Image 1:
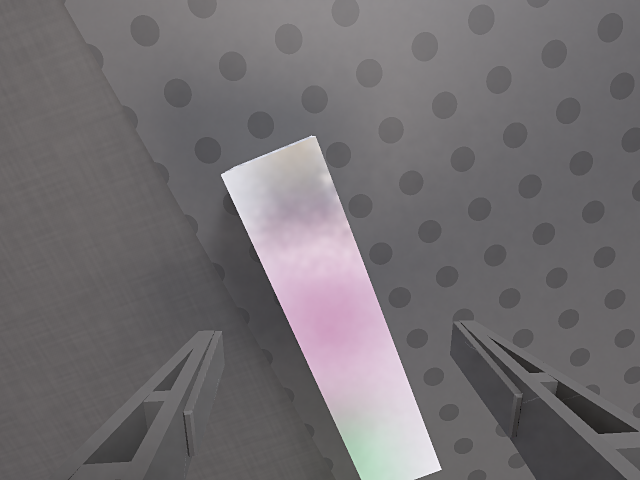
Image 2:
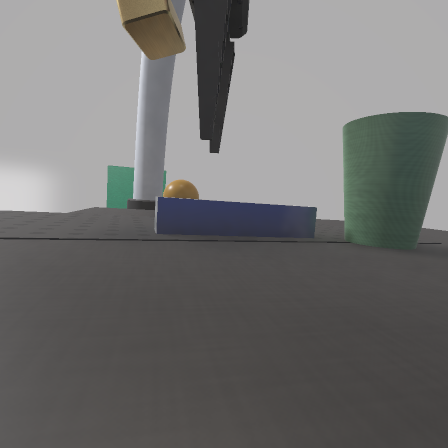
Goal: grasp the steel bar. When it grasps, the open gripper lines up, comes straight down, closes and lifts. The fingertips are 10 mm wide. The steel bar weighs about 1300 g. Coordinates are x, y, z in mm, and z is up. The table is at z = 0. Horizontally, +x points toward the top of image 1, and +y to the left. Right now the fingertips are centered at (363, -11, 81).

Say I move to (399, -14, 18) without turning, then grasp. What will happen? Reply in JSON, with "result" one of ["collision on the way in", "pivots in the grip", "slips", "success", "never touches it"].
{"result": "collision on the way in"}

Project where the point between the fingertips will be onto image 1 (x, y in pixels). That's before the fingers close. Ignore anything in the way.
(332, 172)

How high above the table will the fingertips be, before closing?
18 mm
